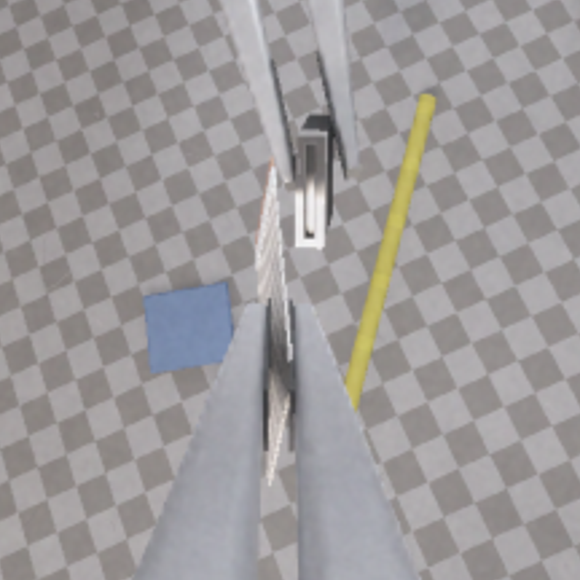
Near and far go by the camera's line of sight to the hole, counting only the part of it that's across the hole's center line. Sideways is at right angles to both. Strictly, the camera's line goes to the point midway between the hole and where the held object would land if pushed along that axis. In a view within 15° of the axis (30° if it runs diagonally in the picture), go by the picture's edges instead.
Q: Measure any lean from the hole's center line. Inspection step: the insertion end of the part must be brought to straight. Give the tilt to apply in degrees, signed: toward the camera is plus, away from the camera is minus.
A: -10°
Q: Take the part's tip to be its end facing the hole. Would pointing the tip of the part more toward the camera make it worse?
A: Yes
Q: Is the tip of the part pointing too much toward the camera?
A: Yes
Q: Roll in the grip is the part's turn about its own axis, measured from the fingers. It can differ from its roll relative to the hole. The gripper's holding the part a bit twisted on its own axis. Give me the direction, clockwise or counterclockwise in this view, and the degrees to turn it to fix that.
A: Counterclockwise, 9°
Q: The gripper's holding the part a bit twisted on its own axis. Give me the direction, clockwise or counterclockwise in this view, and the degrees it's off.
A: Clockwise, 9°
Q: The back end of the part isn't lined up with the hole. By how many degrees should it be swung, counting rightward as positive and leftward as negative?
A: -16°
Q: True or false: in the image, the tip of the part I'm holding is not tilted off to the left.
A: False
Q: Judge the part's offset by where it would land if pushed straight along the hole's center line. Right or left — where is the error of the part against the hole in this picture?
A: Left
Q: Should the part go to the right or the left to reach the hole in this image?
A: The right
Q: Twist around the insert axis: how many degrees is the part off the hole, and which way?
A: 10°, clockwise
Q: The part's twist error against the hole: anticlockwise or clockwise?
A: The twist error is clockwise.
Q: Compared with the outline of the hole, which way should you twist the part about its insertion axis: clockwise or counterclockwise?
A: Twist it counterclockwise.
